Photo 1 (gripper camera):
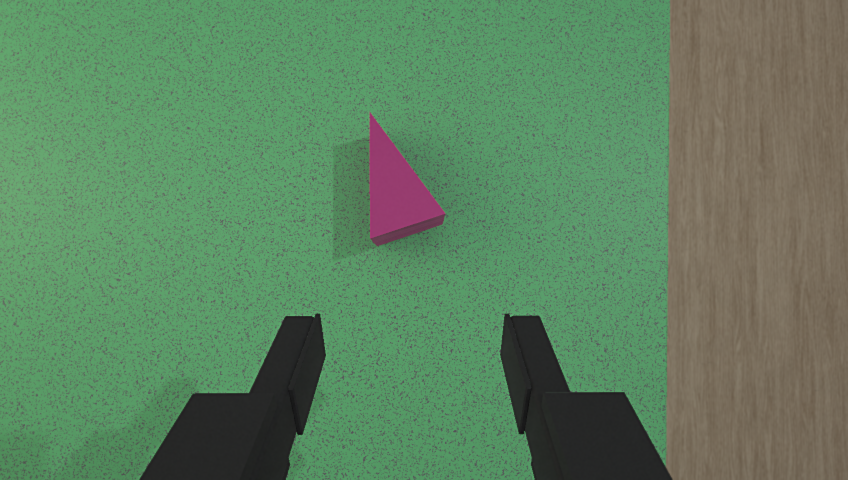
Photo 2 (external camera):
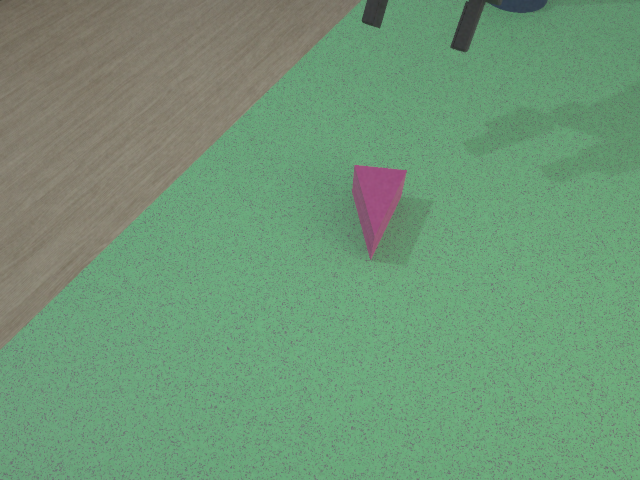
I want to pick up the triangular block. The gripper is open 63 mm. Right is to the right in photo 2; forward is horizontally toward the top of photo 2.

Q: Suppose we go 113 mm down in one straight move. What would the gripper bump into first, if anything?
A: Nothing
